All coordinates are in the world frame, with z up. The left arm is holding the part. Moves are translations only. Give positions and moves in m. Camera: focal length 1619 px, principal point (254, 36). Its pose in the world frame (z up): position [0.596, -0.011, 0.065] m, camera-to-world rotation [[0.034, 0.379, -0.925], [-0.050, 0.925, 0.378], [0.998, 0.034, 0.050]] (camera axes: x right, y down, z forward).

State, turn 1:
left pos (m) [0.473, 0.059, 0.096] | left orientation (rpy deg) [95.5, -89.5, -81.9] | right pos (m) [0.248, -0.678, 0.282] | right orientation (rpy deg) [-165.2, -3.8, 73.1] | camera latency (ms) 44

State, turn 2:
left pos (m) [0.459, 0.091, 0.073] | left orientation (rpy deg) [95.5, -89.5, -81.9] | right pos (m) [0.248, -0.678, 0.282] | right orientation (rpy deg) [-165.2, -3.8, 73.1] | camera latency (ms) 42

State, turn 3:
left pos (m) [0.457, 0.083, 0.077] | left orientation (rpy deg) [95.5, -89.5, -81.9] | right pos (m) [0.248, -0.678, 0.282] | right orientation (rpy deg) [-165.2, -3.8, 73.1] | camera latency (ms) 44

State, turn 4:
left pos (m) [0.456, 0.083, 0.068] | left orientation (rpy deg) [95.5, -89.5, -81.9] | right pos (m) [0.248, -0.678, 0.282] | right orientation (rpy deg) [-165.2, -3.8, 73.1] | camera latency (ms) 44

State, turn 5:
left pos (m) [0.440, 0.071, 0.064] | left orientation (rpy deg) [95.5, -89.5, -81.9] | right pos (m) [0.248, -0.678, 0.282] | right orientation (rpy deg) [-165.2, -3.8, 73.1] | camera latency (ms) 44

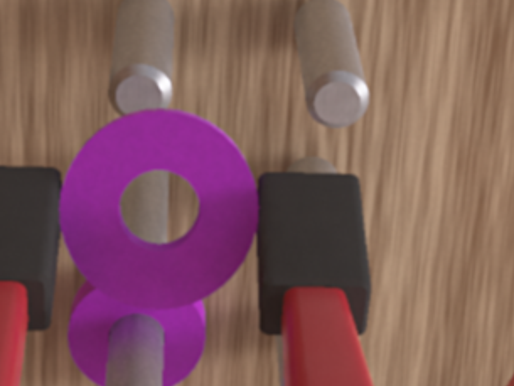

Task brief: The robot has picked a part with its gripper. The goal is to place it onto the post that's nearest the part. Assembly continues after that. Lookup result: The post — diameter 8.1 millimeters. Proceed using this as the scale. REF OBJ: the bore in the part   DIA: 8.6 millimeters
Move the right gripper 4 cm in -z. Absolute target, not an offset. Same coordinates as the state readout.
[0.248, -0.678, 0.242]

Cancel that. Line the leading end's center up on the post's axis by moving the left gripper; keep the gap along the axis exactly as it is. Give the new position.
[0.440, 0.073, 0.061]
